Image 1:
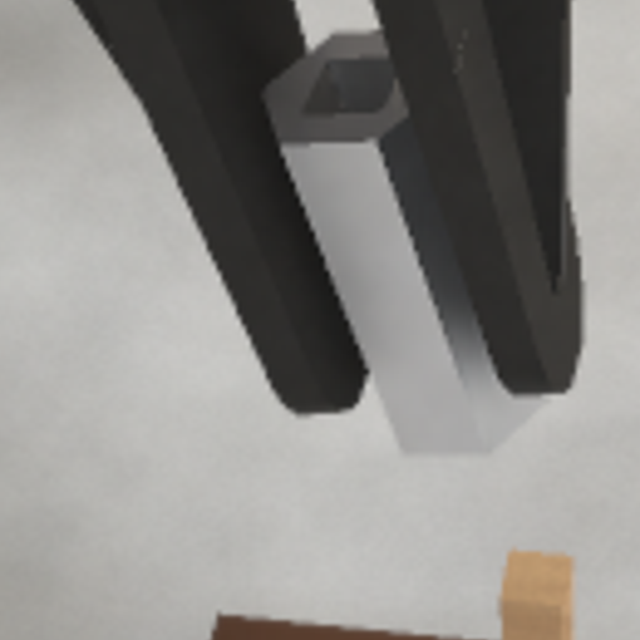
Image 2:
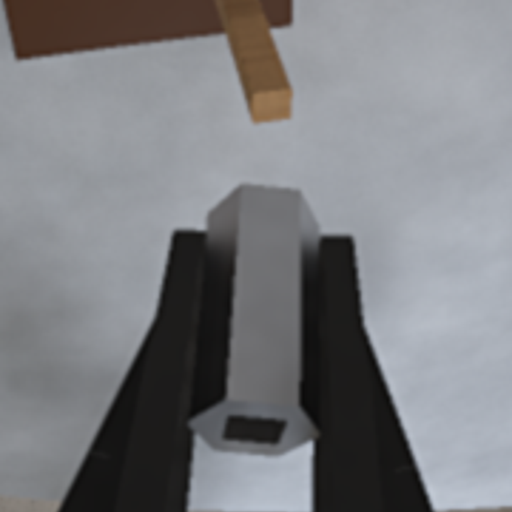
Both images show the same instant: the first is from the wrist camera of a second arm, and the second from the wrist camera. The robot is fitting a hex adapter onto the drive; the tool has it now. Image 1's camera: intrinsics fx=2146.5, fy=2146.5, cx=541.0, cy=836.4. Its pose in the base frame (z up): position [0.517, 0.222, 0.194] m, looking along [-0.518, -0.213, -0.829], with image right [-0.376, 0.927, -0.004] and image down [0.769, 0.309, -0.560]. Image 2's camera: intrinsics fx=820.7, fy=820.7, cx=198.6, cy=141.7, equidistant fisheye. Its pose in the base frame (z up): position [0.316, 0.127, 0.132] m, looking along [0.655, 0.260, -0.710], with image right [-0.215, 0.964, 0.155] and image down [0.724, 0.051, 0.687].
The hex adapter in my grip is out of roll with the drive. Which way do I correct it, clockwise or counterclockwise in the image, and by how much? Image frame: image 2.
Counterclockwise, by 7°.

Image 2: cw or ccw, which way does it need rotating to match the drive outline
ccw

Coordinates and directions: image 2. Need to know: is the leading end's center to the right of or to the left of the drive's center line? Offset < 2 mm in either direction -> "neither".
Left

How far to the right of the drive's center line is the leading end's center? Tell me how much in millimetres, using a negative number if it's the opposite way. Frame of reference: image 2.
-5.9

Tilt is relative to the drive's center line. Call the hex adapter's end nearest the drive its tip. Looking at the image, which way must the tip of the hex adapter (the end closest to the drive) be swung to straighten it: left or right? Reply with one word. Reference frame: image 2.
left

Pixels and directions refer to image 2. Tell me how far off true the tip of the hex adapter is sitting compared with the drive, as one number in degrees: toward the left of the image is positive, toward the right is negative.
-13°

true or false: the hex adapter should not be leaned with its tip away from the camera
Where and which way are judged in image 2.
true
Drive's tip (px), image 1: (537, 577)
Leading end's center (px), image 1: (466, 402)
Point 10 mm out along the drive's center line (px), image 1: (537, 504)
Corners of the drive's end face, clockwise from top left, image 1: (509, 549), (575, 555), (566, 606), (499, 599)
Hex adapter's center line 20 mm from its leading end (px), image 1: (400, 215)
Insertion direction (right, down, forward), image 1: [0.00, 0.56, 0.83]
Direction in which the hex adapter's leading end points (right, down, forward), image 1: [0.24, 0.58, 0.78]
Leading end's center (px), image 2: (263, 218)
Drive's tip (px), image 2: (272, 106)
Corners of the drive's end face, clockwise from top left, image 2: (252, 93), (292, 88), (291, 118), (252, 124)
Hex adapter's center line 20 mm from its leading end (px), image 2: (258, 341)
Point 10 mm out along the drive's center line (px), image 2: (286, 151)
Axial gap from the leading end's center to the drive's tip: 22.0 mm
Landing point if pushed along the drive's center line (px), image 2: (234, 111)
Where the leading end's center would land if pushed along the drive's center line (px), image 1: (474, 571)

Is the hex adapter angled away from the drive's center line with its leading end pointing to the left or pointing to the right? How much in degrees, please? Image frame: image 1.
13 degrees right

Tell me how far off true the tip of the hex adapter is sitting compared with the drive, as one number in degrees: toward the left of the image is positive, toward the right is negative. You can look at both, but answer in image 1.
-13°
